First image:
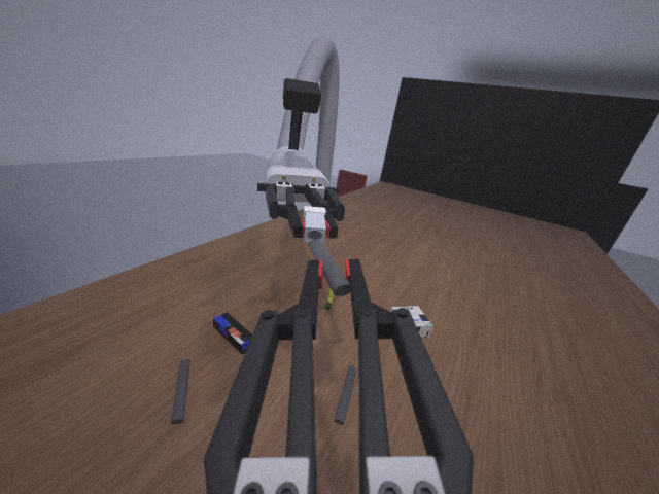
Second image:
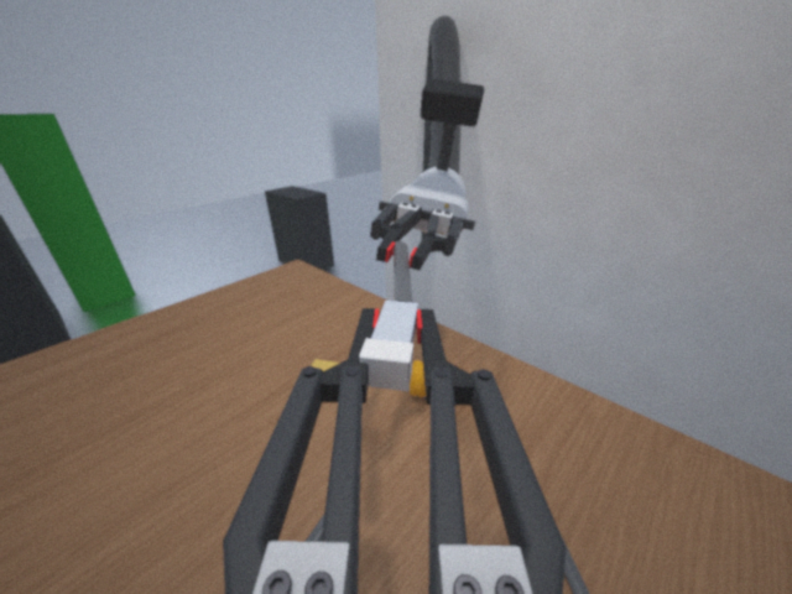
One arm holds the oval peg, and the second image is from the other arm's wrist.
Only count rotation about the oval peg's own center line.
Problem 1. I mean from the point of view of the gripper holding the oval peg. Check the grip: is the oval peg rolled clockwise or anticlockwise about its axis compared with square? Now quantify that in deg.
anticlockwise, 10.8°

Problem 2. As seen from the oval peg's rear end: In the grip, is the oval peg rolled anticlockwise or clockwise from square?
anticlockwise

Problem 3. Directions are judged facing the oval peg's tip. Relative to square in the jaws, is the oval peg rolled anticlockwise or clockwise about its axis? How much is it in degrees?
clockwise, 10.8°
